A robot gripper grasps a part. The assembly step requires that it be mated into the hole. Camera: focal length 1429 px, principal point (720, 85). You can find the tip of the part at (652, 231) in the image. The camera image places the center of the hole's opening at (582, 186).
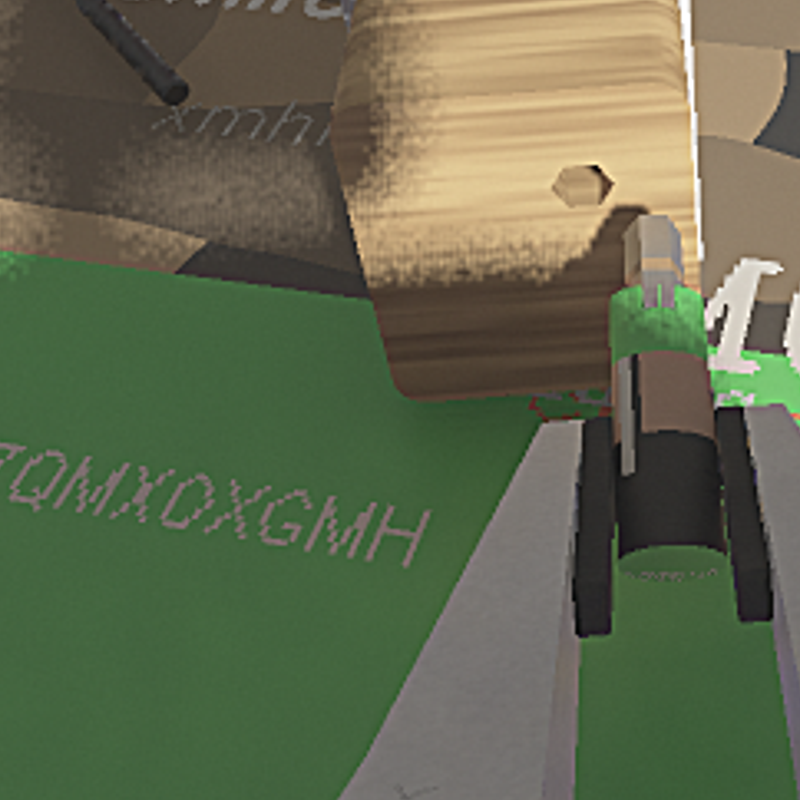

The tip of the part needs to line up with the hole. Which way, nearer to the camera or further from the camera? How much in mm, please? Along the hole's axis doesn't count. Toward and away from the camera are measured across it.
0.3 mm nearer
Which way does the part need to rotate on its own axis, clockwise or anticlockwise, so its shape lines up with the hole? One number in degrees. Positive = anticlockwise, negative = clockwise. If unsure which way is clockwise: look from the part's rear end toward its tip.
6
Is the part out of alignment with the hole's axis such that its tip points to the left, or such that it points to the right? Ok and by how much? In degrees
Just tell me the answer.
0°
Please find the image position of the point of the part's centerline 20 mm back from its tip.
(662, 390)
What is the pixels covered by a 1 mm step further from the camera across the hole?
7.3
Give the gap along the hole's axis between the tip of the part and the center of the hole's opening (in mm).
6.8
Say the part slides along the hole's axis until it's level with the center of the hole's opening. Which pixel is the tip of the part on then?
(649, 185)
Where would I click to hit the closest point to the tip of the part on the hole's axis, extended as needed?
(582, 232)
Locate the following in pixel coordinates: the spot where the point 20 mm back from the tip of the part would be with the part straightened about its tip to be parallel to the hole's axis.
(662, 390)
